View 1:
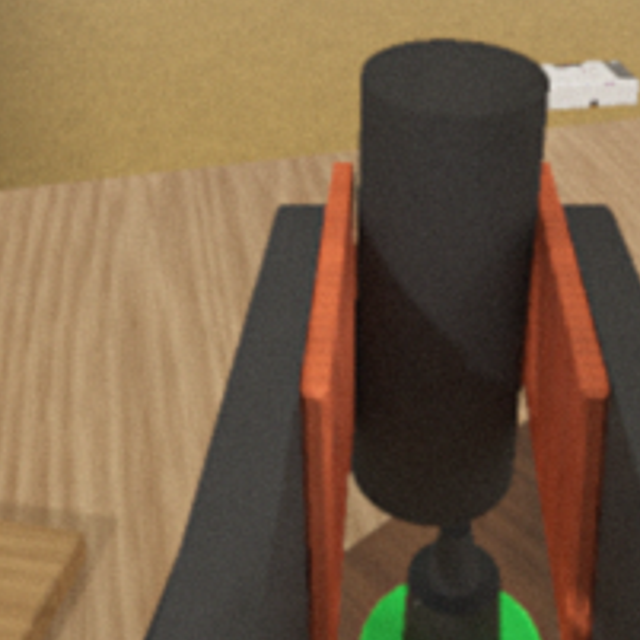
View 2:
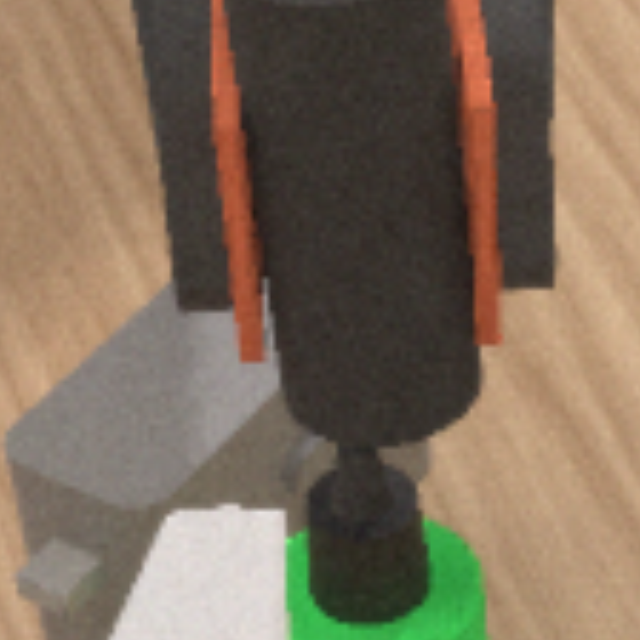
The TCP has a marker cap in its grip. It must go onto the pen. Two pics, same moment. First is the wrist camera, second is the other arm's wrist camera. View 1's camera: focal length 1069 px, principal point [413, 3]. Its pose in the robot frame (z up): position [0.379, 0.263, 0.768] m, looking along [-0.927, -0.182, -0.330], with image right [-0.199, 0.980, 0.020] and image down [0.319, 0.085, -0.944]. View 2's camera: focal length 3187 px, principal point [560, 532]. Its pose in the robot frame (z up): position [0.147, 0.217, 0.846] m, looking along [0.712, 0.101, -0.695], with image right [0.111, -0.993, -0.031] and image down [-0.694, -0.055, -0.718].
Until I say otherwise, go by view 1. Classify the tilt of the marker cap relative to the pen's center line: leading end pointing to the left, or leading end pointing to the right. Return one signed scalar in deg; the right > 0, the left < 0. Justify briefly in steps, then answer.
Leading end at [431, 464]
30 mm back along its center line: [451, 144]
If it were straight, that would be at [442, 141]
The difference has a component of 9.4 px to the right
At about 13.45 px/mm, that's 9.4 / 13.45 = 0.7 mm
Its top leans asin(0.7 / 30) = 1° that way, so its leading end points to the left
So: -1
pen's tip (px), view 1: [456, 525]
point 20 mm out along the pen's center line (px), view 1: [464, 327]
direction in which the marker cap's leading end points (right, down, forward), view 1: [-0.04, 0.94, 0.34]
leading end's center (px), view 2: [382, 385]
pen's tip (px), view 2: [356, 443]
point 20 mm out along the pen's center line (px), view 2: [333, 219]
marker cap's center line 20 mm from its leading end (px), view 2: [354, 149]
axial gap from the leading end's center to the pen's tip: 5.9 mm
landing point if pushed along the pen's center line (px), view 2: [388, 448]
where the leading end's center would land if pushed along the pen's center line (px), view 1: [429, 518]

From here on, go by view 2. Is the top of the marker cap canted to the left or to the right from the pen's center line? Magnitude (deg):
1° left

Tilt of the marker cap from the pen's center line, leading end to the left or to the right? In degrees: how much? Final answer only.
1° right
